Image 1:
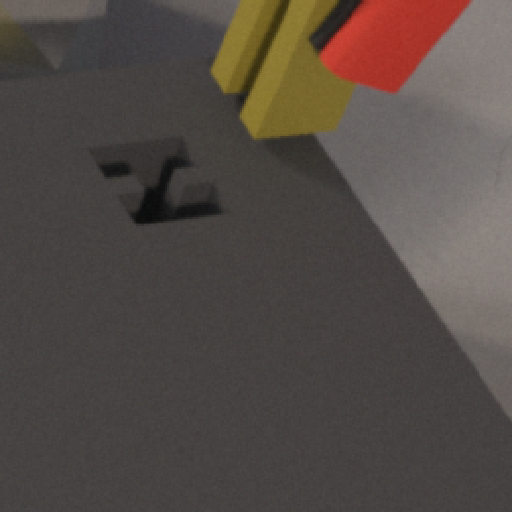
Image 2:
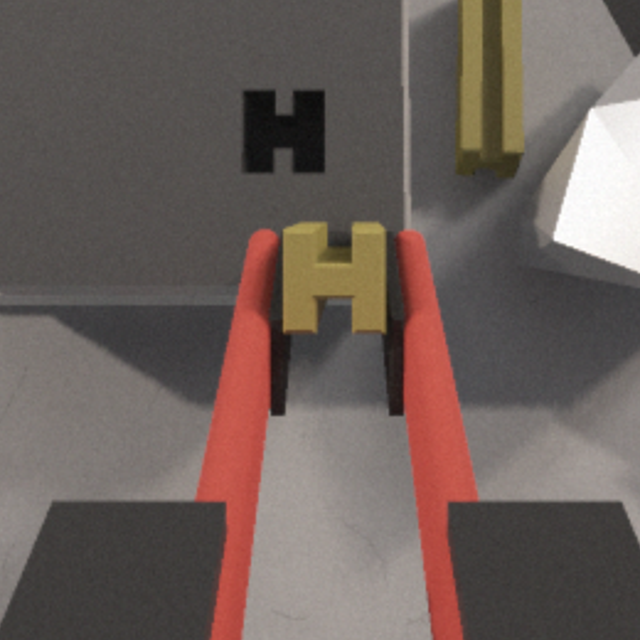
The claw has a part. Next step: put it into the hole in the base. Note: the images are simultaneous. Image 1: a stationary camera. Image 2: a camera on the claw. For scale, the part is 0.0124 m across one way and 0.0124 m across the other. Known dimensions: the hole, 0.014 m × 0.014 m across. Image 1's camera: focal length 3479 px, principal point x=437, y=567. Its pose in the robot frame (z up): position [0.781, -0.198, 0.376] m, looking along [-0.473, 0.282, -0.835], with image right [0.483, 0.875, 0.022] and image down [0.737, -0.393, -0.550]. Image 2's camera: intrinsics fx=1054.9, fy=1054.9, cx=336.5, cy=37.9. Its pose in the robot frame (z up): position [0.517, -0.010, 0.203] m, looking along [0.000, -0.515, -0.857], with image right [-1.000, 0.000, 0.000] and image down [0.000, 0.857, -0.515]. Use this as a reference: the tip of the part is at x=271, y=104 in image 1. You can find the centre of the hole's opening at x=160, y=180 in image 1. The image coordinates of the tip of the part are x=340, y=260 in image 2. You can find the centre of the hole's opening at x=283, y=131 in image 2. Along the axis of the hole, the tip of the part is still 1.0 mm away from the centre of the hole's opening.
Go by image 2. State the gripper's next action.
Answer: Move the part 9.6 mm left and 21.3 mm up in the image. Then guide it straight in.
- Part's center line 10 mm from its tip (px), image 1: x=297, y=46
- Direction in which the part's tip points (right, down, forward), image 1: [-0.36, 0.64, 0.68]
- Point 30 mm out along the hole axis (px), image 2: x=273, y=110
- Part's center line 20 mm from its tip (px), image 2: x=338, y=268
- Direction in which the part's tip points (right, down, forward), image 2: [0.02, 0.15, 0.99]
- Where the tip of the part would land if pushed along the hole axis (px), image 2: x=340, y=260
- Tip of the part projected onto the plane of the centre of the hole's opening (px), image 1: x=269, y=110
